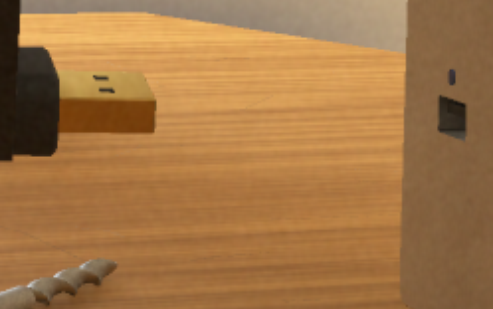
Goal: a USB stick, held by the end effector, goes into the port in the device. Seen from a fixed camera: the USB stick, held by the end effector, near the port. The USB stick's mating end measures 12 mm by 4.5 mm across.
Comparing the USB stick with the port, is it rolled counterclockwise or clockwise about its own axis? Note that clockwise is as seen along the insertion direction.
clockwise

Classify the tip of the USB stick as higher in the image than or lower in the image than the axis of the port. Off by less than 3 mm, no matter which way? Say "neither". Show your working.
Tip at [149, 102], port at [452, 118]
Gap along the axis ≈ 38.7 mm
Pushed straight in, it lands at [450, 103]
Its miss has a component of 14.7 px toward the top of the picture
Scale that way ≈ 7.94 px/mm
Offset = 14.7 / 7.94 = 1.9 mm
=> neither

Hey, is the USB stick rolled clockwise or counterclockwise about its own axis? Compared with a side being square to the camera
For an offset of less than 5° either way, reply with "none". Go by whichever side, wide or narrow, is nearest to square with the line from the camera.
clockwise

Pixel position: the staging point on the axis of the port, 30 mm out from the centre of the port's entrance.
[219, 117]

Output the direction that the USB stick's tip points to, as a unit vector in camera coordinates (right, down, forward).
[0.97, 0.00, 0.23]

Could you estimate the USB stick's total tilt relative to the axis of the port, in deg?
3°
